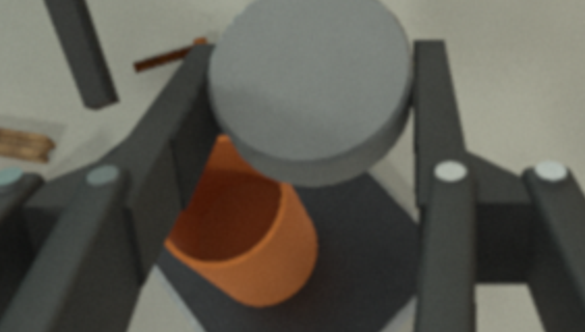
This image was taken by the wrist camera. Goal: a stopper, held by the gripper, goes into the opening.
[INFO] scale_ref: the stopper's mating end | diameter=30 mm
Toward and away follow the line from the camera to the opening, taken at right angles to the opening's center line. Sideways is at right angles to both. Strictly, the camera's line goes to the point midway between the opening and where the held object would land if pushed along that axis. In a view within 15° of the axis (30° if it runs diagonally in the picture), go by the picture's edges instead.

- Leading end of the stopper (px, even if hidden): (330, 133)
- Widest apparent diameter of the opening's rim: 130 px
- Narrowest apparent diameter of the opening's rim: 113 px
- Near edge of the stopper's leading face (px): (354, 171)
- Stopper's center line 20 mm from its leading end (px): (320, 100)
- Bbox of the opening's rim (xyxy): [160, 140, 281, 262]
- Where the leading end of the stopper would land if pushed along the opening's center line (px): (336, 150)
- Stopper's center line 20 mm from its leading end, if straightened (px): (320, 101)
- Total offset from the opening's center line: 31.3 mm
